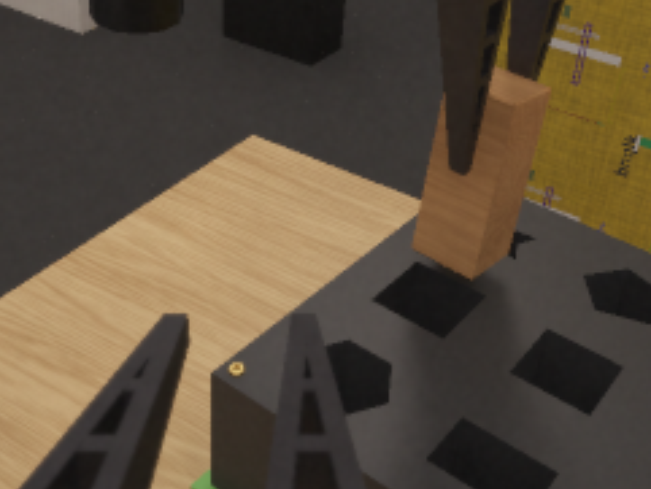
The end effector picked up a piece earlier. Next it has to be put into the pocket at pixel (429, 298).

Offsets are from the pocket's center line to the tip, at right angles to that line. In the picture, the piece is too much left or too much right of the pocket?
Too much right
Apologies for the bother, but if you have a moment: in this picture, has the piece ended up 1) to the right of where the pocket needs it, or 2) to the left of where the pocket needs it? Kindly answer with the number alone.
1
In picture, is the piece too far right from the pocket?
Yes
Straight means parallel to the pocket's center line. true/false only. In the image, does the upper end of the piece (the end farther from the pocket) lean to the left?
false
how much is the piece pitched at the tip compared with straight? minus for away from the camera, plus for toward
+5.1°
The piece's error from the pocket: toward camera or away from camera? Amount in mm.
Away from camera, 18.2 mm.
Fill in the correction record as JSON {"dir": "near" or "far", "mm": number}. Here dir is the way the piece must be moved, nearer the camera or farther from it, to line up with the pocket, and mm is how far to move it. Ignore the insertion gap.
{"dir": "near", "mm": 18.2}
